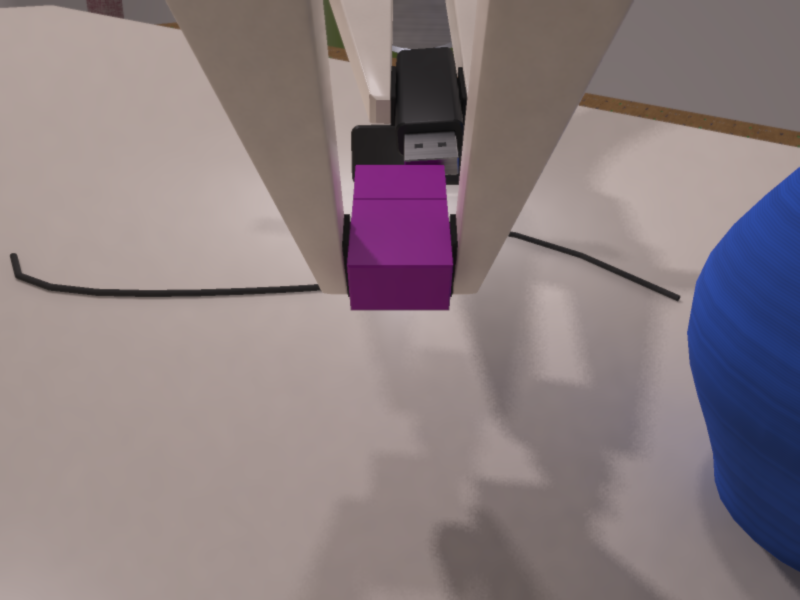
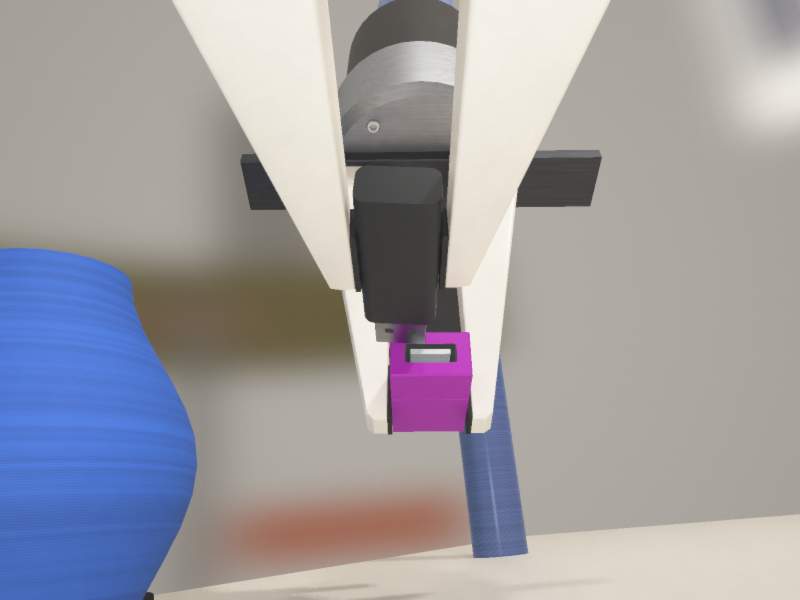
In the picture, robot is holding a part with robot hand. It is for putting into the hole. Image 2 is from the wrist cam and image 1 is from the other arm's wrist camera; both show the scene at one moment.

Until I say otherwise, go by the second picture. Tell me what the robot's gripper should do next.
Twist the part 4 deg counterclockwise, as seen from its back end. Shift the part 7.2 mm right and 4.7 mm closer to the camera. Then push it straight in.
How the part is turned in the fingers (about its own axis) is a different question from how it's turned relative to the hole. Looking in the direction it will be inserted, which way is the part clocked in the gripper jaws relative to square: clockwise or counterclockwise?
Clockwise
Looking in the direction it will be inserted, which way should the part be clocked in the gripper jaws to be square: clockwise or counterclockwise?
Counterclockwise
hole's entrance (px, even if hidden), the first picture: (399, 186)
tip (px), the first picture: (431, 167)
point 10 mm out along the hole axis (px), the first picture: (399, 162)
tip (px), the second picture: (401, 335)
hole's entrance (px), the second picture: (430, 353)
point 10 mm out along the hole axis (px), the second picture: (431, 331)
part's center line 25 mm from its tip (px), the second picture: (399, 274)
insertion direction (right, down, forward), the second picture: [0.01, 0.56, 0.83]
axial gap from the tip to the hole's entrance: 0.2 mm
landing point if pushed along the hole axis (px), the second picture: (401, 335)
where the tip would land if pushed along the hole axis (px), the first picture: (431, 168)
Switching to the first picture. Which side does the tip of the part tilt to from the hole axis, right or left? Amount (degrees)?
0 deg
